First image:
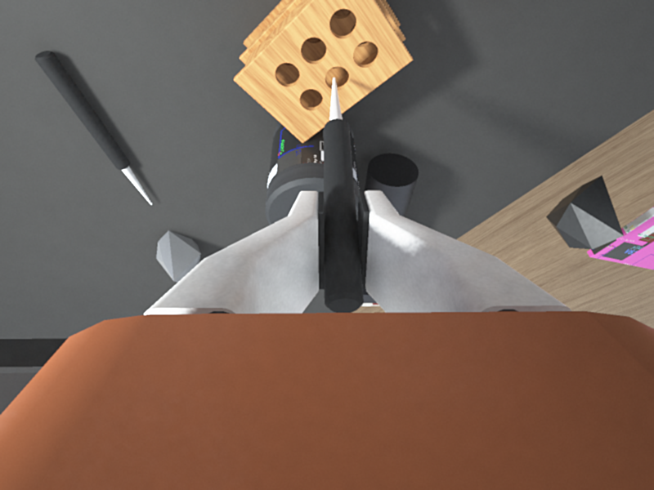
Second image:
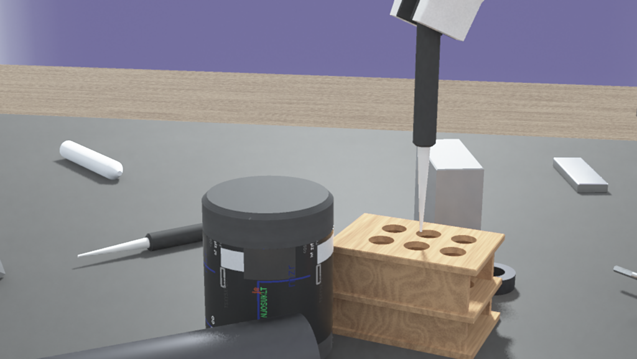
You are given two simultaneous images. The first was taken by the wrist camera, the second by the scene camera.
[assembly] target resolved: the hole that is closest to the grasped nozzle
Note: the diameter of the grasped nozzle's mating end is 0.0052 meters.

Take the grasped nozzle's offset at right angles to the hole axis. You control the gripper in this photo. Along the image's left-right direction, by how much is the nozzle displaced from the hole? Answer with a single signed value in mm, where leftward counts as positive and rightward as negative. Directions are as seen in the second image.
-1 mm
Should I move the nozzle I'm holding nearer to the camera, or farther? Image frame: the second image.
I should move it nearer.
